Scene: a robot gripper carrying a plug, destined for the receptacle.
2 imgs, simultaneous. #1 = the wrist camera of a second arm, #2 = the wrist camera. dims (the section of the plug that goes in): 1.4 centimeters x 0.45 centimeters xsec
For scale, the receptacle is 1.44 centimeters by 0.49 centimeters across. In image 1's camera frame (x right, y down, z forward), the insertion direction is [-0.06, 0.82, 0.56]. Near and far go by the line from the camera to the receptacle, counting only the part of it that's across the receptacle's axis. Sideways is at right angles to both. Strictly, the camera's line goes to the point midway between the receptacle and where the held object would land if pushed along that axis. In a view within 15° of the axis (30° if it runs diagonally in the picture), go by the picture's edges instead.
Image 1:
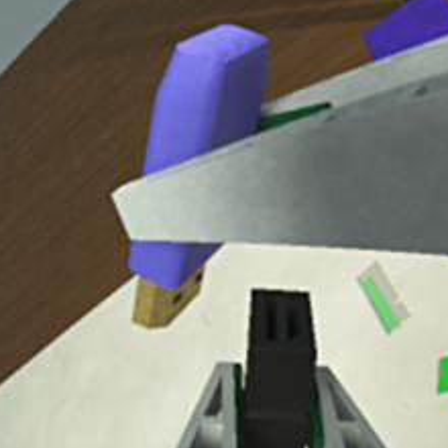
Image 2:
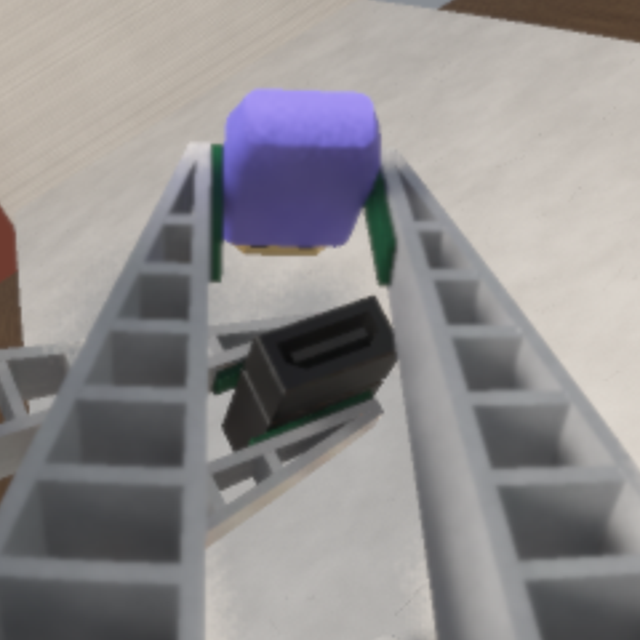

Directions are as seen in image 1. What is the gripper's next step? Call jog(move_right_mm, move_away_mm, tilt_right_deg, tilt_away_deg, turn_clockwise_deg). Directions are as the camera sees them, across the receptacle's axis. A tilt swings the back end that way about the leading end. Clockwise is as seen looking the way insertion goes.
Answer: jog(16.2, 0.2, -9, 10, -24)

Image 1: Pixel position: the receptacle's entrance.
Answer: (282, 316)

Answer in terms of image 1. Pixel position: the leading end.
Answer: (170, 304)

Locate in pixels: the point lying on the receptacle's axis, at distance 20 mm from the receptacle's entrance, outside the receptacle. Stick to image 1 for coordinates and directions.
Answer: (294, 184)

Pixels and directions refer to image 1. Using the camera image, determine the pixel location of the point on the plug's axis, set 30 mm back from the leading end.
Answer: (208, 116)

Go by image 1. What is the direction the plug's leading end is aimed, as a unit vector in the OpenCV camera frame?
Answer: [-0.21, 0.69, 0.69]

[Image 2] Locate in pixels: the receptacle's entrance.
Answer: (331, 342)

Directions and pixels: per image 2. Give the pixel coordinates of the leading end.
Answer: (279, 240)

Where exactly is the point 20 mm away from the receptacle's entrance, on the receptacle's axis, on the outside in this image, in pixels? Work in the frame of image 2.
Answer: (368, 269)

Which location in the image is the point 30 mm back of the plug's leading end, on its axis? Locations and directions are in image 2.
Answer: (300, 155)

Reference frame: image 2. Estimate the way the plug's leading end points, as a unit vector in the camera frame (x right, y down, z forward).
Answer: [-0.04, 0.37, 0.93]

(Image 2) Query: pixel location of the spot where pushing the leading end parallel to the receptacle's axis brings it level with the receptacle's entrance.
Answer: (278, 244)

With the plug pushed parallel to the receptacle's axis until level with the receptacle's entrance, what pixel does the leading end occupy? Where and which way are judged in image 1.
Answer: (169, 311)

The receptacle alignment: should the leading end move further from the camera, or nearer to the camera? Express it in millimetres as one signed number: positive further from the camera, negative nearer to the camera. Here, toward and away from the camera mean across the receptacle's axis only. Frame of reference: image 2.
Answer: -11
